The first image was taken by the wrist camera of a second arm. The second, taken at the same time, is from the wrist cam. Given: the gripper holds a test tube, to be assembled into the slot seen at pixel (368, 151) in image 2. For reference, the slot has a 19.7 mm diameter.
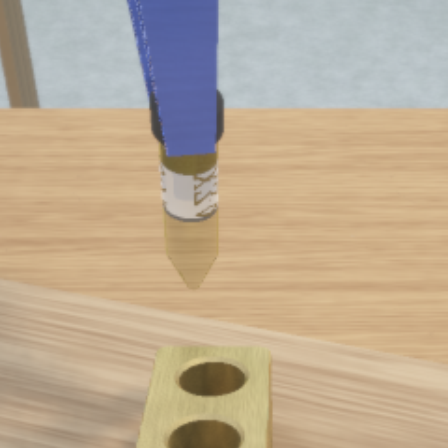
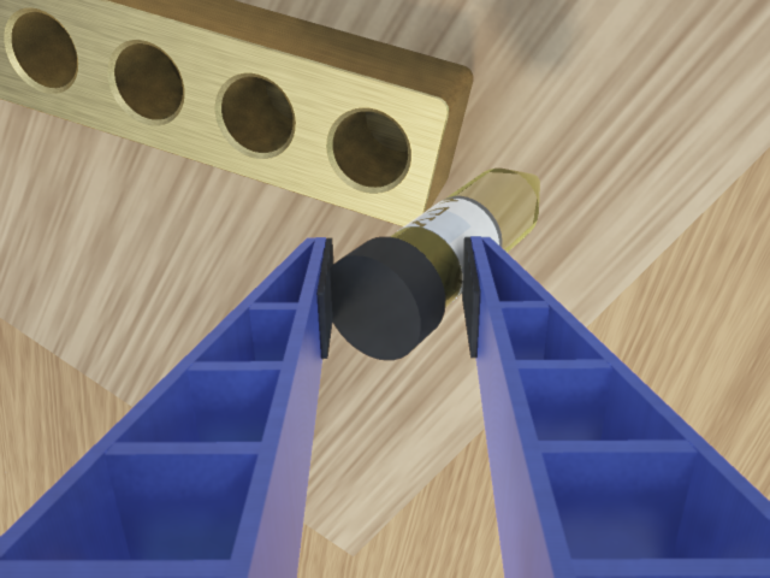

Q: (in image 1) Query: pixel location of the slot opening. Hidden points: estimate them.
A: [211, 375]
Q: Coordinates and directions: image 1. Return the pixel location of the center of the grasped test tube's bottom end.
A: [193, 285]
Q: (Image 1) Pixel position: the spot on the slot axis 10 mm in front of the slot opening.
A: [209, 345]
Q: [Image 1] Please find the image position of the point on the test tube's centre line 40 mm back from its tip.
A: [189, 179]
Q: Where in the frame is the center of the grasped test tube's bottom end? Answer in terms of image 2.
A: [531, 182]
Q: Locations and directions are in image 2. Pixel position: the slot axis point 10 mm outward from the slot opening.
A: [355, 166]
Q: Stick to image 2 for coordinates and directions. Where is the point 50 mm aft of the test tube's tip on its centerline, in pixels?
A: [415, 273]
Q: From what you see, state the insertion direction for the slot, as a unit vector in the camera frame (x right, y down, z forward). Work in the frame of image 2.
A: [0.28, -0.49, 0.83]
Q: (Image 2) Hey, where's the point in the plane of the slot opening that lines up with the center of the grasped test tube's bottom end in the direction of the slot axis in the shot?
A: [536, 169]
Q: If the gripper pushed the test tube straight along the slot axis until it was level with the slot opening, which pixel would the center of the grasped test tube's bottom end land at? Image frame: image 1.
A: [195, 309]
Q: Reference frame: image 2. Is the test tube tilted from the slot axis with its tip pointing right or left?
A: right
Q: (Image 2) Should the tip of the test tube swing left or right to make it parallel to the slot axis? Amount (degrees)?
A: left, 17 degrees
